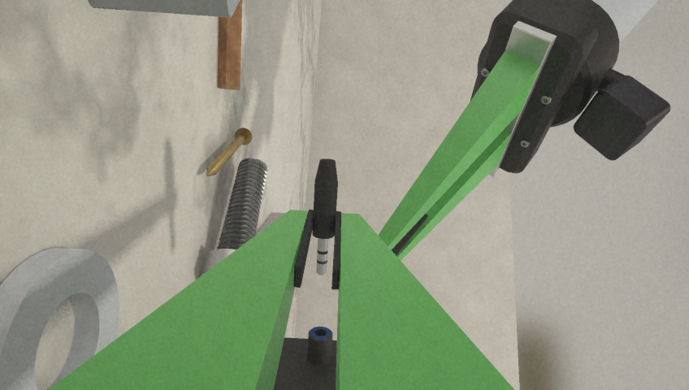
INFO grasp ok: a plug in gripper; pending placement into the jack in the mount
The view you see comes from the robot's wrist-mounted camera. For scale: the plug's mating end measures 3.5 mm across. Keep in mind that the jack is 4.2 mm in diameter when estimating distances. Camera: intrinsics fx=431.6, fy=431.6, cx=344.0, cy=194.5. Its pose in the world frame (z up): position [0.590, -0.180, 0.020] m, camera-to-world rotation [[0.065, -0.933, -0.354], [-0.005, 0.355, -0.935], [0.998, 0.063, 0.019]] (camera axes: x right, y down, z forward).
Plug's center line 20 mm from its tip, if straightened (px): [324, 217]
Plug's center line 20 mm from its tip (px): [324, 217]
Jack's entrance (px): [320, 332]
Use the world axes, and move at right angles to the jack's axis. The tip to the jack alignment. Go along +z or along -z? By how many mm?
0.9 mm +z
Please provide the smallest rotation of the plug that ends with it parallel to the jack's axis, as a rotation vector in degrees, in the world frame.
[0, 0, 0]
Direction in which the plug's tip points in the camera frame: [-0.07, 0.96, 0.28]
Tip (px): [321, 273]
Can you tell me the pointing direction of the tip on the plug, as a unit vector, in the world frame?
[-1.00, 0.08, 0.00]
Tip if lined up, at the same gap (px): [324, 270]
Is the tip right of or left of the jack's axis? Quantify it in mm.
0.9 mm left
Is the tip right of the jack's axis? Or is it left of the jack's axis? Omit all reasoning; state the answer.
Left
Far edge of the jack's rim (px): [320, 329]
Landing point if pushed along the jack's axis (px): [317, 336]
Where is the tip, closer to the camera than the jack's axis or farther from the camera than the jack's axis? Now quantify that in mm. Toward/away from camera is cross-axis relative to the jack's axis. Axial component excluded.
2.0 mm closer
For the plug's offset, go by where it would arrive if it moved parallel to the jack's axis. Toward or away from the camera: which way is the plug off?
Toward the camera
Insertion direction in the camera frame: [-0.07, 0.96, 0.28]
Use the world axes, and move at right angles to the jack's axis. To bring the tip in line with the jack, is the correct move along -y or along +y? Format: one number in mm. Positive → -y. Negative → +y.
2.0
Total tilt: 0°
